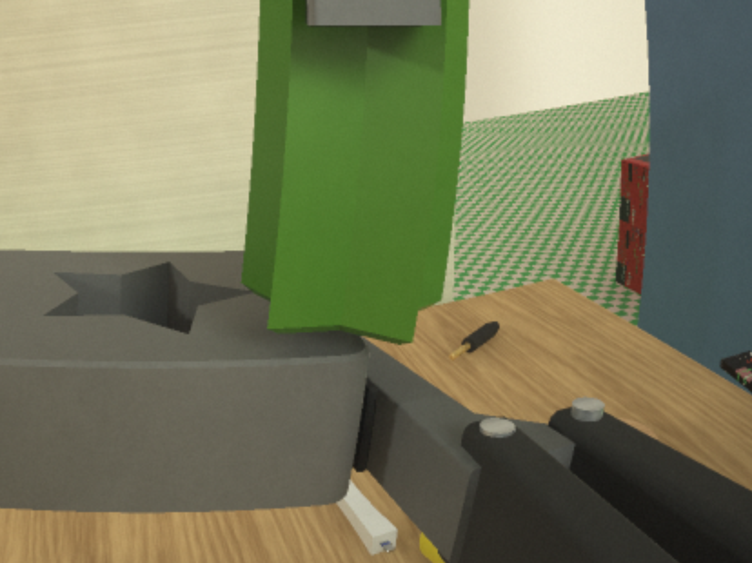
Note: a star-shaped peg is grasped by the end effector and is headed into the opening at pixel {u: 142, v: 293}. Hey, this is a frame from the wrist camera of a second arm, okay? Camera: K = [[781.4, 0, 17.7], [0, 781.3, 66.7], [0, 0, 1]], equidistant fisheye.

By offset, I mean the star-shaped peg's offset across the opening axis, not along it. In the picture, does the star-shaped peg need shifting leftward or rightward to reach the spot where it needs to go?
It needs shifting leftward.

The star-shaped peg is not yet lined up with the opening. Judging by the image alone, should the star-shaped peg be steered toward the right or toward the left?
Toward the left

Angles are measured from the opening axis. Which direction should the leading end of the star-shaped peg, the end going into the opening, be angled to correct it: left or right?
right

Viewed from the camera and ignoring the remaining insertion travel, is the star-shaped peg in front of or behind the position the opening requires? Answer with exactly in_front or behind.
in_front

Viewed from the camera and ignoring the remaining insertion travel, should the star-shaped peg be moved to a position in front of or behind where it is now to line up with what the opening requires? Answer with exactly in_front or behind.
behind
